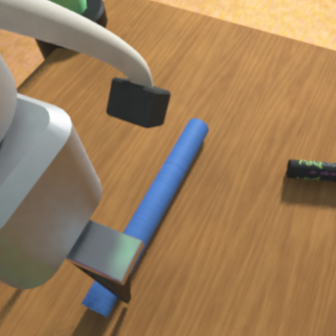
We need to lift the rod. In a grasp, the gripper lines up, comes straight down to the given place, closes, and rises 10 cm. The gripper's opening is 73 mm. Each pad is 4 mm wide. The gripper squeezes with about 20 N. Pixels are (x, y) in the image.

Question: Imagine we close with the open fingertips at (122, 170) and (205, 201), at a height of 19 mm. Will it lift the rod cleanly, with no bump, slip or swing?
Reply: No.
